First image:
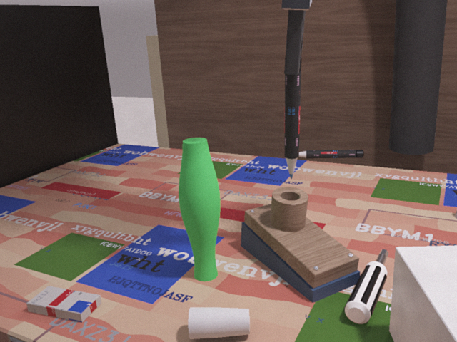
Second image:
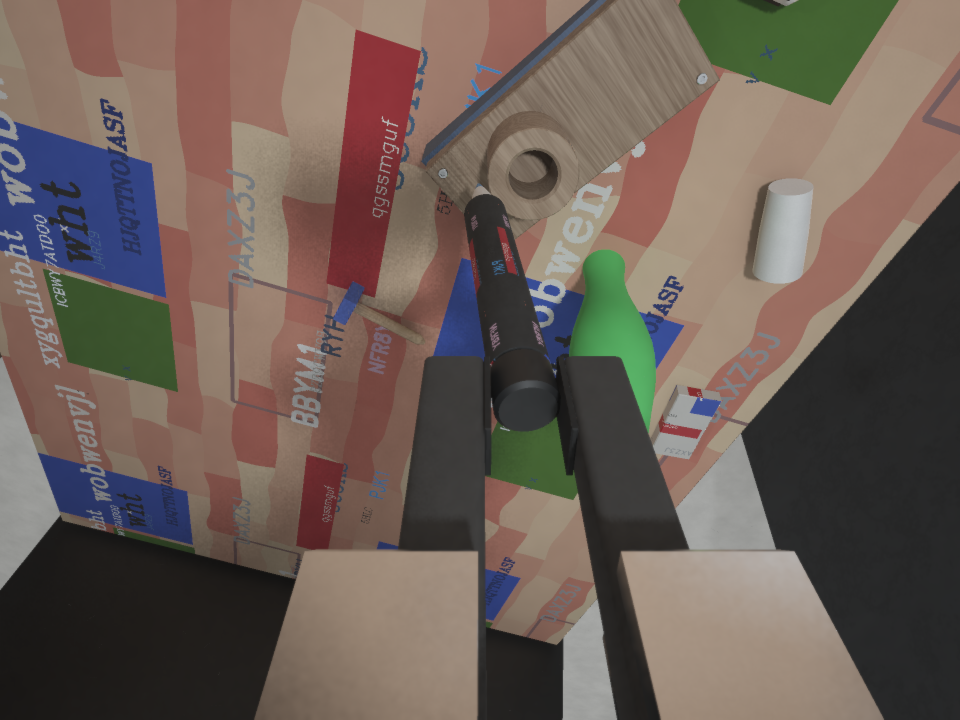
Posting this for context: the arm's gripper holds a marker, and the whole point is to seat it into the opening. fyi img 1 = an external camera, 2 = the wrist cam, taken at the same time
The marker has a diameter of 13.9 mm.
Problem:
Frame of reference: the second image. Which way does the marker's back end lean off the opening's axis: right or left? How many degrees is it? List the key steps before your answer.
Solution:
Leading end at (478, 185)
50 mm back along its center line: (492, 247)
If it were straight, that would be at (477, 238)
The difference has a component of 13.0 px right
At about 3.38 px/mm, that's 13.0 / 3.38 = 3.8 mm
Its back end leans asin(3.8 / 50) = 4° that way, so its leading end points left
Answer: 4 deg right
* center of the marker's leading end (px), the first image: (291, 178)
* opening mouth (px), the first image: (290, 195)
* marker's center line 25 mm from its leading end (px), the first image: (291, 156)
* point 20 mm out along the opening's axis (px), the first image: (291, 176)
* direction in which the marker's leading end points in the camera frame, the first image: [0.06, 0.86, 0.51]
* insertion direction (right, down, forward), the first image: [-0.02, 0.90, 0.44]
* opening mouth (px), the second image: (533, 176)
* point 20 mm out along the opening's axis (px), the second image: (537, 193)
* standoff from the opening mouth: 7.2 mm
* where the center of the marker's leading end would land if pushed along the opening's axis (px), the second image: (478, 179)
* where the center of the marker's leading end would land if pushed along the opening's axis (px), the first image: (290, 185)
